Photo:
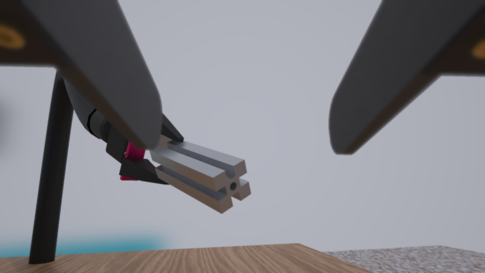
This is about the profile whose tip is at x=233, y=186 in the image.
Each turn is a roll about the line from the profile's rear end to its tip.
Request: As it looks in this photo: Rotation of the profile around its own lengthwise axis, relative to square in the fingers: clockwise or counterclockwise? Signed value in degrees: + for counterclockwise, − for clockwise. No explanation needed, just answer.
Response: 29
